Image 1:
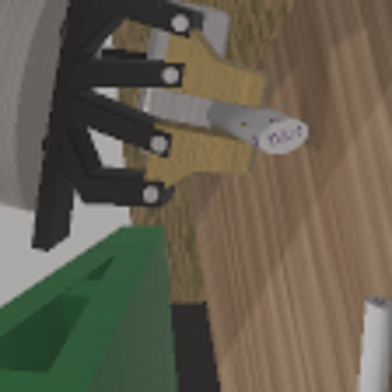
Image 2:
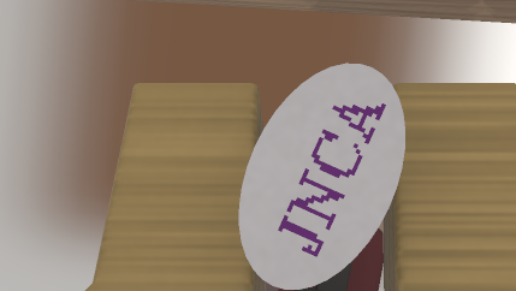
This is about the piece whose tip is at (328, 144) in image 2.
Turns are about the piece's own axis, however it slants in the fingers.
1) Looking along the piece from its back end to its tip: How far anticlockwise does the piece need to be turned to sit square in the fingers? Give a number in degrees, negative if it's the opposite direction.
24
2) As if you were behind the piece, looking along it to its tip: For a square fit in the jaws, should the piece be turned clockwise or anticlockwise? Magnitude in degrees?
24 degrees anticlockwise
